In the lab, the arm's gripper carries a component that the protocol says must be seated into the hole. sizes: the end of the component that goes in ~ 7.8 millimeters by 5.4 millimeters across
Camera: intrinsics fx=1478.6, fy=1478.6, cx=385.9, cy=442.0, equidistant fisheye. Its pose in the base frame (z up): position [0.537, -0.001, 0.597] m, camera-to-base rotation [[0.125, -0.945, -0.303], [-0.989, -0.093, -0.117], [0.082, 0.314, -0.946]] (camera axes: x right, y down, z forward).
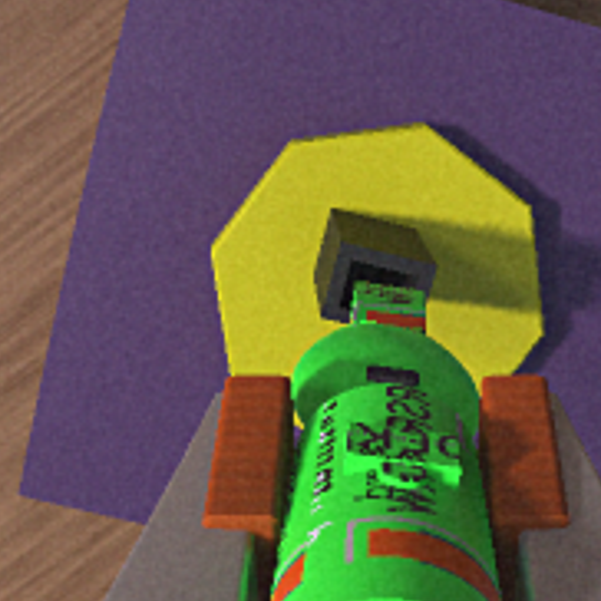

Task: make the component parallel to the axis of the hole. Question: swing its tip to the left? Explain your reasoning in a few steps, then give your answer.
Tip at [386, 299]
50 mm back along its center line: [386, 514]
If it were straight, that would be at [435, 432]
The difference has a component of 48.1 px to the left
At about 11.84 px/mm, that's 48.1 / 11.84 = 4.1 mm
Its tail end leans asin(4.1 / 50) = 5° that way, so its tip points to the right
Answer: yes

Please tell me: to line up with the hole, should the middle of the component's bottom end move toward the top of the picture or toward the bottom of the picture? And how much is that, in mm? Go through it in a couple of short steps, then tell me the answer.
Tip at [386, 299], hole at [378, 292]
Gap along the axis ≈ 11.6 mm
Pushed straight in, it lands at [378, 278]
Its miss has a component of 13.4 px toward the top of the picture
Scale that way ≈ 7.92 px/mm
Offset = 13.4 / 7.92 = 1.7 mm
Answer: down, 1.7 mm

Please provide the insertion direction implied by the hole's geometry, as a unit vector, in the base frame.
[0.00, 0.00, -1.00]

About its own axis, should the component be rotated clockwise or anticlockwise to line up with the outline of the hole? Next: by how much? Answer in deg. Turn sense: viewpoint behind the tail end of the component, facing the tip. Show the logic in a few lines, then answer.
Across its tip, its midline runs from [365, 296] to [407, 302]
Matched to the hole, that would run from [365, 294] to [406, 304]
So it's rolled about 7° anticlockwise
Answer: clockwise, 7 deg

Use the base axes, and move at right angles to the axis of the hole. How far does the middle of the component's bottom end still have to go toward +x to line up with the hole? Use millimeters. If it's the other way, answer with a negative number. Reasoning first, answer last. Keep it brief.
Move to the right ≈ 0.1 mm, along [0.13, -0.99, 0.00]
Move toward the bottom of the picture ≈ 1.7 mm, along [-0.99, -0.13, 0.00]
x: 0.1 × 0.13 + 1.7 × -0.99 = -1.7 mm
Answer: -1.7

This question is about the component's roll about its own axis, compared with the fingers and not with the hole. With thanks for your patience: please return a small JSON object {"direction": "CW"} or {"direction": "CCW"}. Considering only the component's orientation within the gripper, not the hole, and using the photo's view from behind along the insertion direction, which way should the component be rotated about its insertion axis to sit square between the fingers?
{"direction": "CCW"}

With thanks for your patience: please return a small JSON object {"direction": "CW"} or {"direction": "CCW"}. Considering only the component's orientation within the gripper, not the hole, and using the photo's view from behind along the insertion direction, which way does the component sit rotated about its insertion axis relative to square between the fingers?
{"direction": "CW"}

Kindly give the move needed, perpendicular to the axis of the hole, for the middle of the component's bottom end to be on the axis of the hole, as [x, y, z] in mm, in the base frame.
[-1.7, -0.3, 0.0]

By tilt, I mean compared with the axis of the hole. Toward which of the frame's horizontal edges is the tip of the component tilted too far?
Toward the top edge

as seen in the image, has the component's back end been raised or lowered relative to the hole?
it's been lowered.

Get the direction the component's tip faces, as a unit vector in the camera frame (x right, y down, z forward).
[0.00, -0.45, 0.89]

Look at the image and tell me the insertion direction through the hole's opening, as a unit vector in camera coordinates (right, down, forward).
[-0.08, -0.31, 0.95]

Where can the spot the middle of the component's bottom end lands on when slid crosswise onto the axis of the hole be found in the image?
[386, 313]
